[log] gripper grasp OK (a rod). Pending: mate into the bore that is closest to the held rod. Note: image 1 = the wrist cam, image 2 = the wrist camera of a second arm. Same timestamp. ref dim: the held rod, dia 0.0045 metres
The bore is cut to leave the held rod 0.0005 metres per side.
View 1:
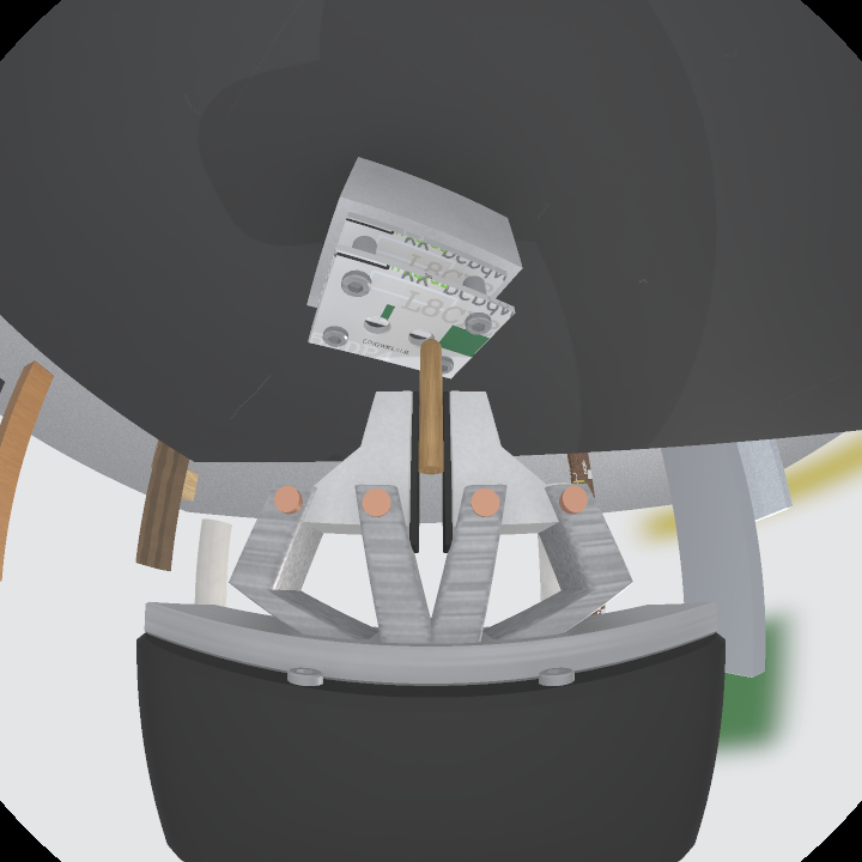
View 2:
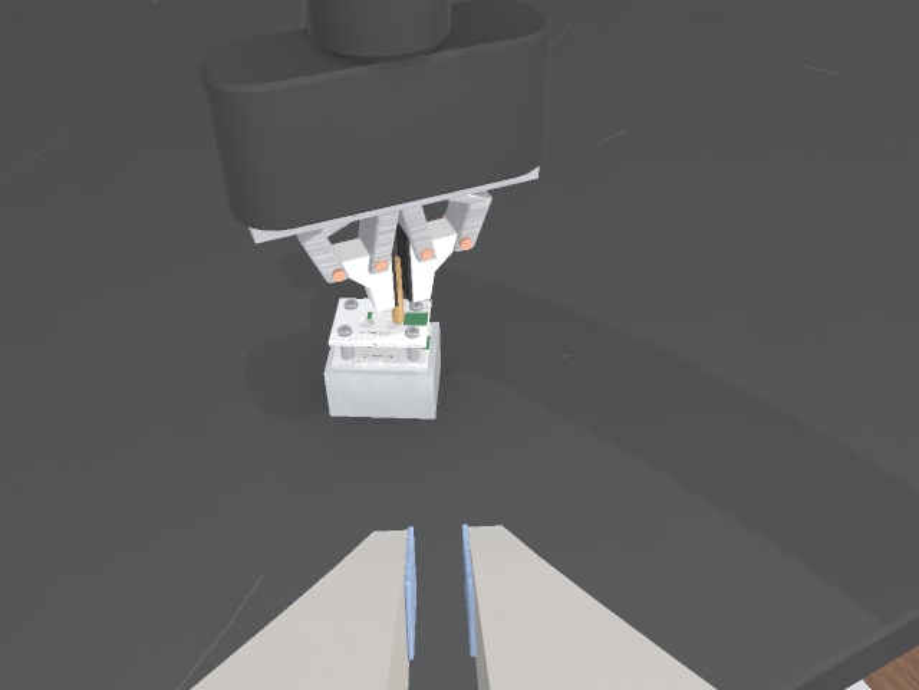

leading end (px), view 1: [430, 341]
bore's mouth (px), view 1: [420, 339]
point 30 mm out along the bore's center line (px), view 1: [418, 472]
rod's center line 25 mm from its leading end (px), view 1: [430, 448]
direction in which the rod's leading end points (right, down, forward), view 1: [0.00, -0.90, 0.43]
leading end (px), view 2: [398, 322]
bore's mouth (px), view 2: [392, 323]
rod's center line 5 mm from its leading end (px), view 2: [397, 312]
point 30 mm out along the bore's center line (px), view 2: [387, 259]
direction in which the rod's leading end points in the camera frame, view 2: [0.02, 0.76, 0.65]
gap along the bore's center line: 0 mm
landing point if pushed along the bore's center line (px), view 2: [398, 323]
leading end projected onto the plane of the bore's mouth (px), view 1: [430, 340]
